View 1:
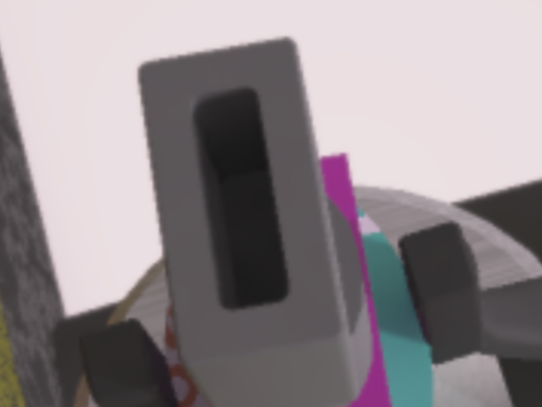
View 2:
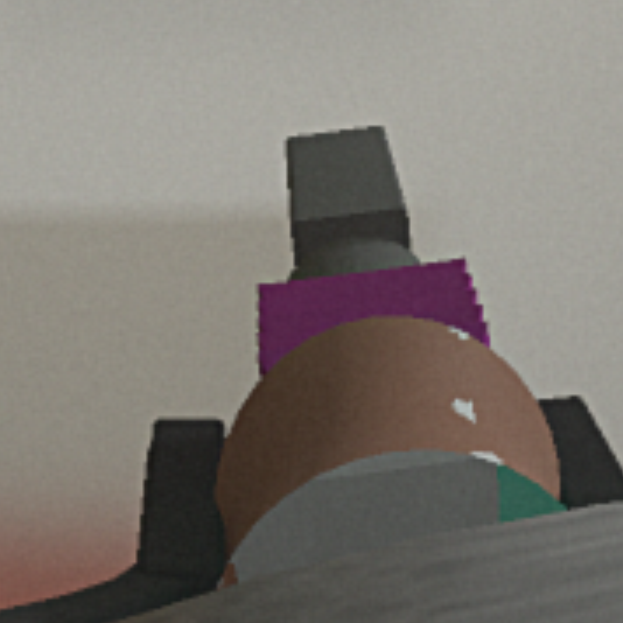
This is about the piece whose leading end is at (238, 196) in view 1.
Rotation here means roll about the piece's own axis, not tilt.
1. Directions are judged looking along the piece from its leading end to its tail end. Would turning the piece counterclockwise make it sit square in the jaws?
Yes
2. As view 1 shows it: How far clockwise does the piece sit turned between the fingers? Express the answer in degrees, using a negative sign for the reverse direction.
6.8
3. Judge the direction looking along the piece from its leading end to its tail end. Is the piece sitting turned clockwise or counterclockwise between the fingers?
Clockwise
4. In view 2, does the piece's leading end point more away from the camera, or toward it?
Away
